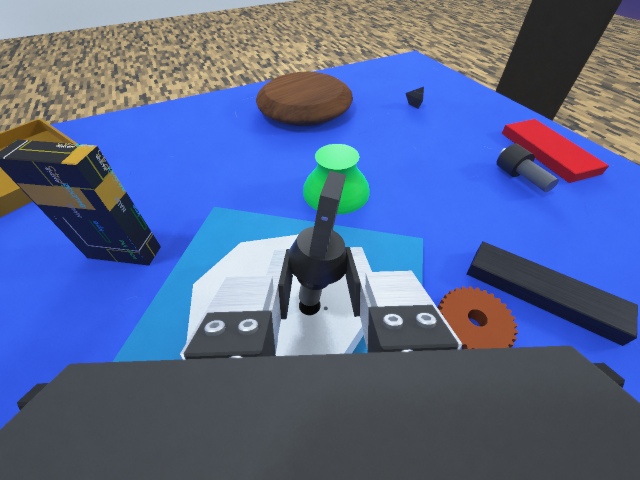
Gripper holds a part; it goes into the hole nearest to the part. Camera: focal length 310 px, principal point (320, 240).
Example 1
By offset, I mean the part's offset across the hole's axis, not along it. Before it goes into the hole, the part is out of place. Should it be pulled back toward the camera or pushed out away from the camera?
Pulled back
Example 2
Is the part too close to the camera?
No.
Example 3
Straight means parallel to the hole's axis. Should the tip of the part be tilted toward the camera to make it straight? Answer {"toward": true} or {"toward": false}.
{"toward": false}
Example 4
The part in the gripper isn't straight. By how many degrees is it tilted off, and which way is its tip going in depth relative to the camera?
5°, tip toward the camera
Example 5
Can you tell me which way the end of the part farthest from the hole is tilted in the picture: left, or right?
Right
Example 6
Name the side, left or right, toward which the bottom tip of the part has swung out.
left
